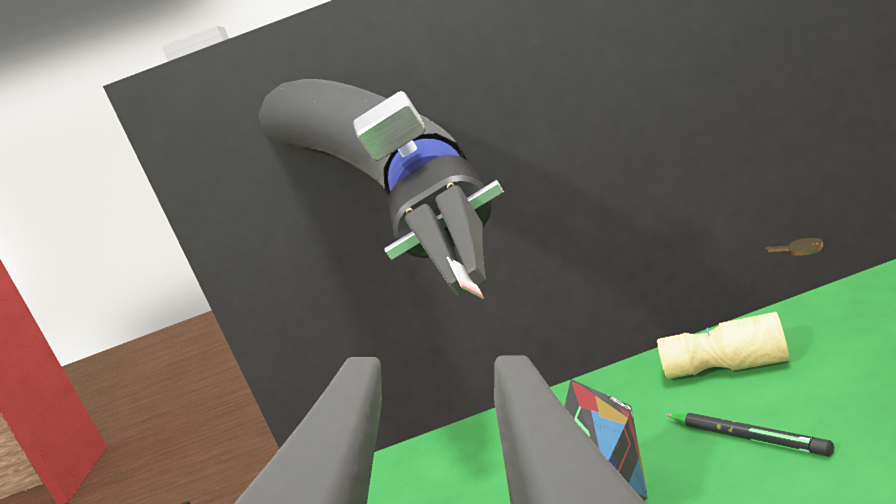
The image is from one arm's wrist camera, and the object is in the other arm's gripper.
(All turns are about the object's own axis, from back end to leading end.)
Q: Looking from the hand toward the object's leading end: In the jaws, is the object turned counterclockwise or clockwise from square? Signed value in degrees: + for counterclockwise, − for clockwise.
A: -26.7
